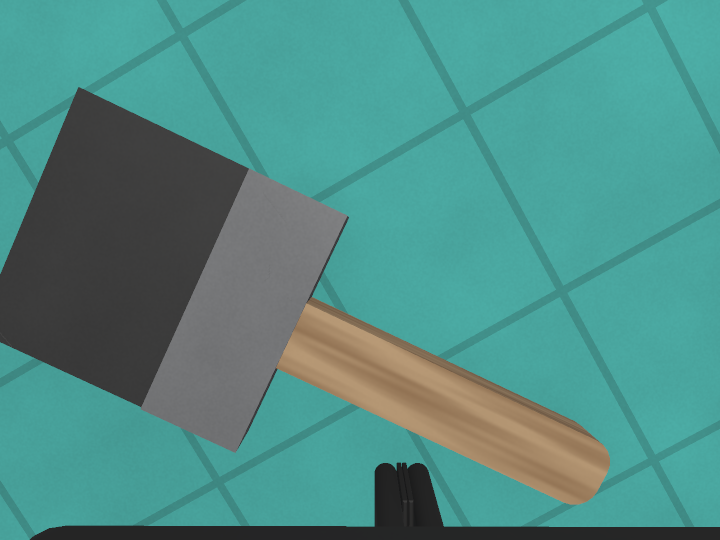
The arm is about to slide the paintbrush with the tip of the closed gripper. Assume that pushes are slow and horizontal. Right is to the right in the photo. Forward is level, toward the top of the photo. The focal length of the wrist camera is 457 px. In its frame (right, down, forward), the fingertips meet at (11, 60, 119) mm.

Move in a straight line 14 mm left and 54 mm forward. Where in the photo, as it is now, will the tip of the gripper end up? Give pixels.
(348, 291)

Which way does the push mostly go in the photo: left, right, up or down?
up

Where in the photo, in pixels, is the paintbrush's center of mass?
(257, 313)

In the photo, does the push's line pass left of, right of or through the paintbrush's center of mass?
Right of it

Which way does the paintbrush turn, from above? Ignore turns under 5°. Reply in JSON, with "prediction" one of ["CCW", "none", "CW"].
{"prediction": "CCW"}
